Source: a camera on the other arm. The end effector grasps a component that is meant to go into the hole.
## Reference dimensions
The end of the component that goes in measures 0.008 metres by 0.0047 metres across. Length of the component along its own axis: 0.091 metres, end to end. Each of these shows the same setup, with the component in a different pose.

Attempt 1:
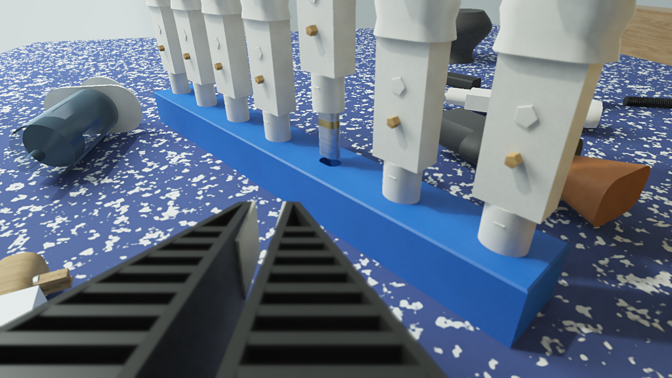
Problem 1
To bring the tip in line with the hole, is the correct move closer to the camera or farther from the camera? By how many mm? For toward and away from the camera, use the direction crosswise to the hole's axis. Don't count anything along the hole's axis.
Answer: 0 mm
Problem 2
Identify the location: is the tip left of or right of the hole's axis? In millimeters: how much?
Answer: 0 mm
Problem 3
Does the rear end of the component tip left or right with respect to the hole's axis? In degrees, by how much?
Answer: 0.0°

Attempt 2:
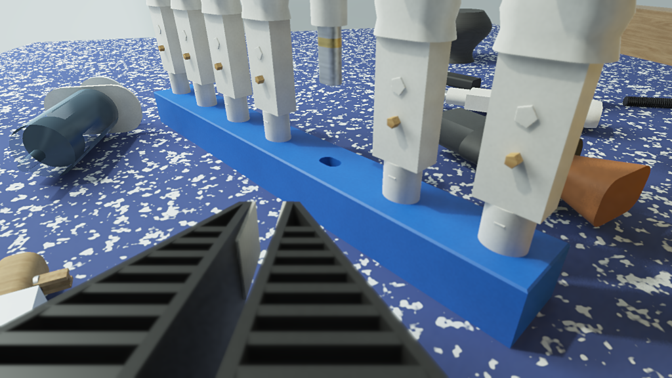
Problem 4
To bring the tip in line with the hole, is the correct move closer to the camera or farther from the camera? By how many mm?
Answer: 2 mm farther
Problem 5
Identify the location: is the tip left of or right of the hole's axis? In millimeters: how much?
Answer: 1 mm right
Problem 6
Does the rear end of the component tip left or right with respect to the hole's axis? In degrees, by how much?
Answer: 0.0°

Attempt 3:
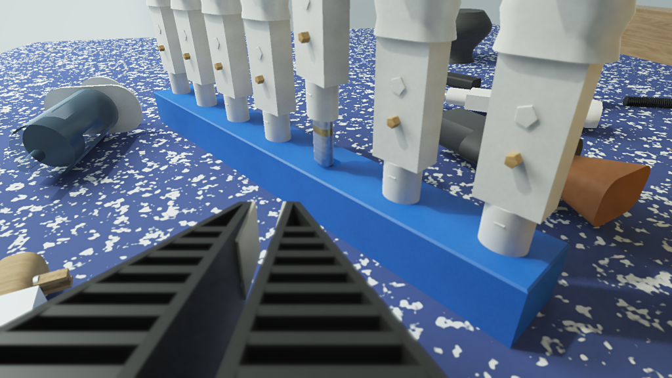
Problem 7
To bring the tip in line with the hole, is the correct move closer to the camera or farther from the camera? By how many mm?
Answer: 2 mm farther
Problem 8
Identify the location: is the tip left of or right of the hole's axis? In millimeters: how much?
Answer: 2 mm left
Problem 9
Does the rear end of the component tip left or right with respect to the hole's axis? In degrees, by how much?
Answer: 0.7° right

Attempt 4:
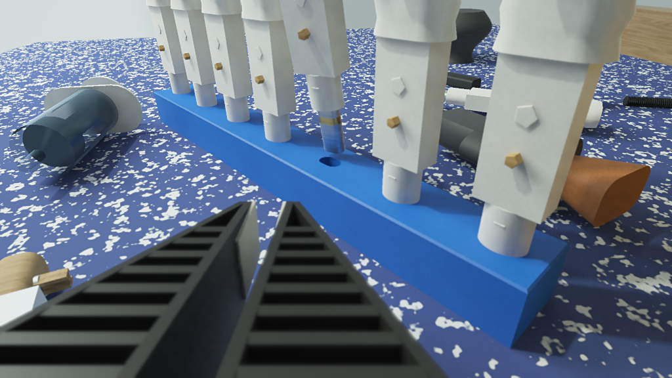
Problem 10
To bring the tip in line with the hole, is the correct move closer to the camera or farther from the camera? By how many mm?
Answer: 4 mm closer
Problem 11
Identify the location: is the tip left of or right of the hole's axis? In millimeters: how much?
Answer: 2 mm right
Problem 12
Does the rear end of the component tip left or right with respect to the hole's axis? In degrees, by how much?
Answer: 7.0° left

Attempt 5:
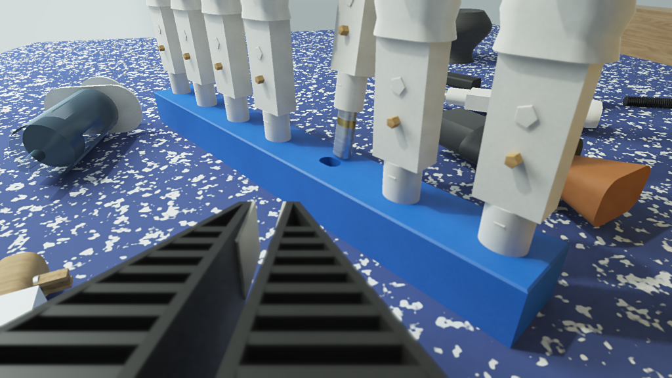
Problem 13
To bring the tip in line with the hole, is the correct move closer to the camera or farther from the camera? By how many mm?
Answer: 3 mm closer
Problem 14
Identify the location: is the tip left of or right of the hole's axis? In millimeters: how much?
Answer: 4 mm right
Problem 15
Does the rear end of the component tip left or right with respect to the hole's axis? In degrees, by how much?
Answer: 8.2° right

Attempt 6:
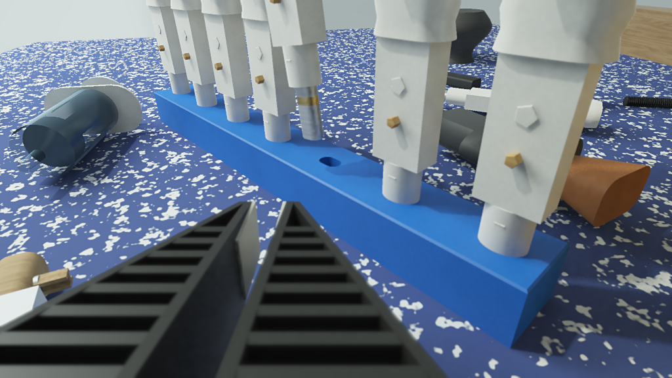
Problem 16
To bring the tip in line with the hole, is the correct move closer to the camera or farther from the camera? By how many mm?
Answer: 5 mm farther
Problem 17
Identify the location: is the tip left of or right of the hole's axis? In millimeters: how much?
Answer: 5 mm left
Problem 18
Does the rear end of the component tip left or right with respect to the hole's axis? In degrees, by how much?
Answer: 5.7° left

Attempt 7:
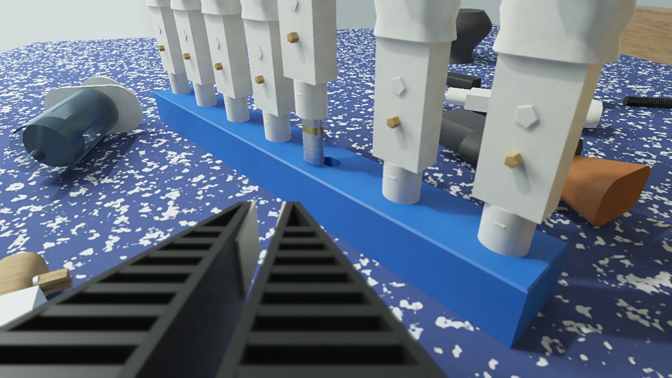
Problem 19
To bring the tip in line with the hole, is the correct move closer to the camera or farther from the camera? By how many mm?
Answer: 0 mm
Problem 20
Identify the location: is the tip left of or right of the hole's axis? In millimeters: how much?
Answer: 5 mm left
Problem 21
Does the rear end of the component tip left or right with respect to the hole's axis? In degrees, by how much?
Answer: 0.0°

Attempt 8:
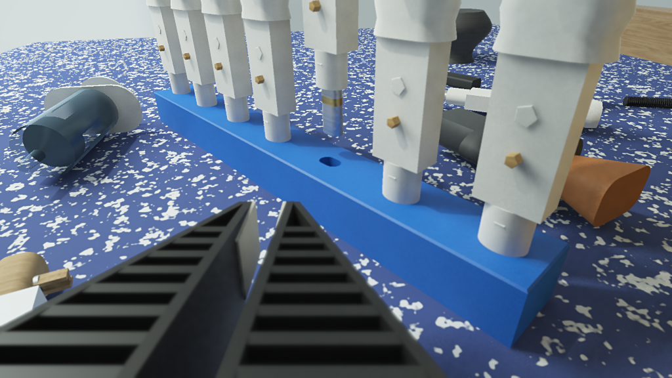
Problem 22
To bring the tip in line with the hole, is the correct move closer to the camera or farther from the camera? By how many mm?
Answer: 5 mm closer
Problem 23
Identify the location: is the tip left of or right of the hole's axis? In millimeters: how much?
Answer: 1 mm right
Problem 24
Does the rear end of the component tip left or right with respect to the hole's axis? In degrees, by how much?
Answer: 0.2° left
